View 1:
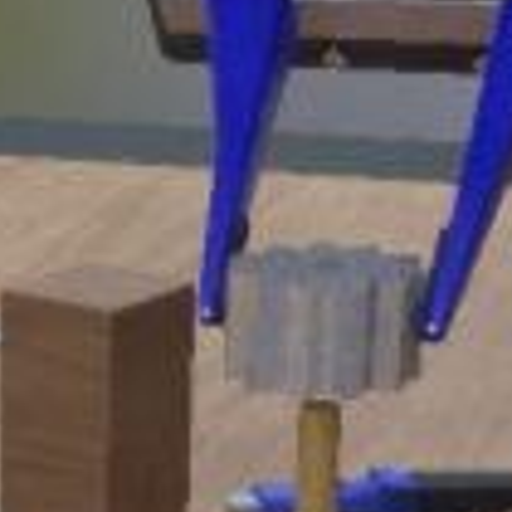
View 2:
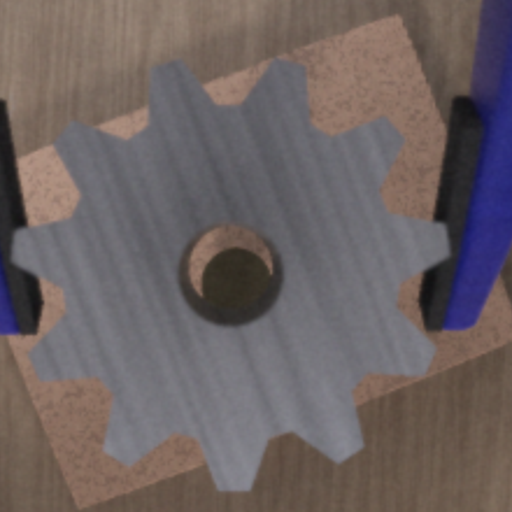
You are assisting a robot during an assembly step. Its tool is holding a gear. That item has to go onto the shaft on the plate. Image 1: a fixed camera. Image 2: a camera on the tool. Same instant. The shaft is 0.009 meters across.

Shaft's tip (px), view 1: (320, 405)
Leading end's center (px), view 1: (321, 373)
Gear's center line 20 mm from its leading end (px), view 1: (326, 280)
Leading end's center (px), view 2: (230, 267)
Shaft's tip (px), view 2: (236, 283)
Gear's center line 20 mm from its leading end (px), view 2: (230, 273)
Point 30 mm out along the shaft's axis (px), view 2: (238, 298)
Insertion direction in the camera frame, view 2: [-0.02, -0.05, 1.00]
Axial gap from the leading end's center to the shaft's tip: 6.2 mm
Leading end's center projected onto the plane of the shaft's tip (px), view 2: (230, 266)
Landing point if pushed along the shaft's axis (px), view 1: (319, 402)

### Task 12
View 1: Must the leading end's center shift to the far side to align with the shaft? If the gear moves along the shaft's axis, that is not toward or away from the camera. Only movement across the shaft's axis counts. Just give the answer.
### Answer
No

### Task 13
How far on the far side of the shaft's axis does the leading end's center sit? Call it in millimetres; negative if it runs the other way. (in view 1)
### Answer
+2.3

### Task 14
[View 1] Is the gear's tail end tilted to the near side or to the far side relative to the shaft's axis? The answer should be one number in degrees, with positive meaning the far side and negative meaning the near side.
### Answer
0

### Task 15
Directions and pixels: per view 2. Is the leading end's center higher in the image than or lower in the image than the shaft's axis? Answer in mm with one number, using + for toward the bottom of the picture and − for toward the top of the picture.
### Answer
-2.2
